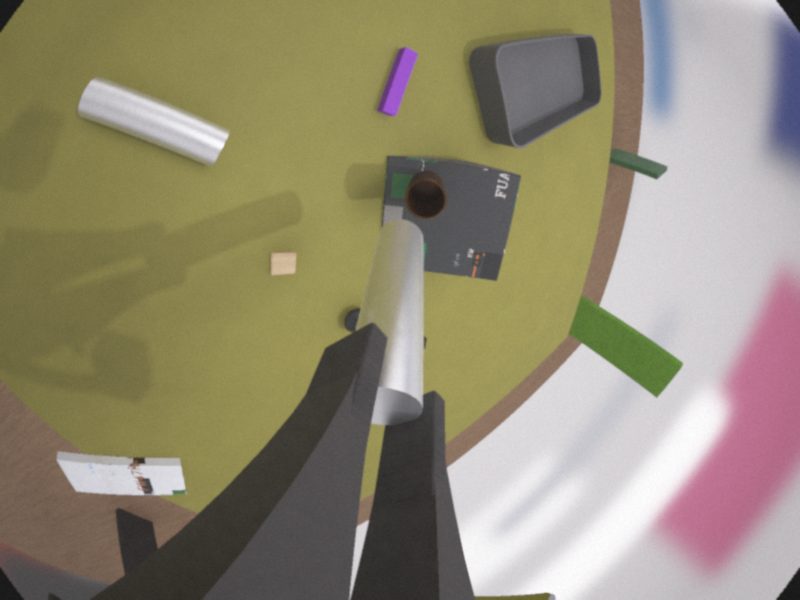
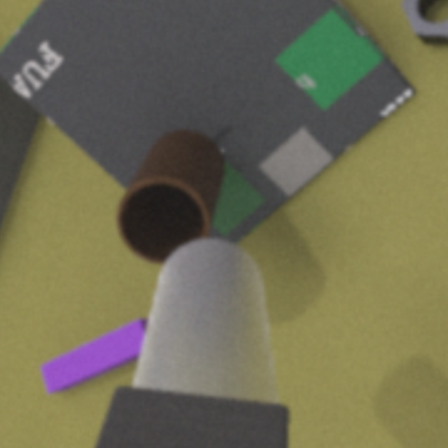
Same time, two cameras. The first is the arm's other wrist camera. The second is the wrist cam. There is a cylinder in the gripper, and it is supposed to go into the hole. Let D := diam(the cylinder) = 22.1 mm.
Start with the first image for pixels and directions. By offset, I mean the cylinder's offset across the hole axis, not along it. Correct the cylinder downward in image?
No
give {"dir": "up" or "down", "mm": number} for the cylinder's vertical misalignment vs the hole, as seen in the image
{"dir": "down", "mm": 12.3}
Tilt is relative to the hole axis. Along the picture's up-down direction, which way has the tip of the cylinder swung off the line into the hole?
Upward
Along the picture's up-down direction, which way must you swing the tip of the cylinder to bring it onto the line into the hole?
Downward
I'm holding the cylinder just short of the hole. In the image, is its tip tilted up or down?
Up
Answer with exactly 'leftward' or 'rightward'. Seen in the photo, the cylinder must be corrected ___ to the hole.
rightward
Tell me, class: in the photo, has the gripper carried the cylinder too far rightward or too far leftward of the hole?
It has carried it too far leftward.
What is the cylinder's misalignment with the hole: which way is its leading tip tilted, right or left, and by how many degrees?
Left, 2 degrees
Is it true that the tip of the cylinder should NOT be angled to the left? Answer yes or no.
yes
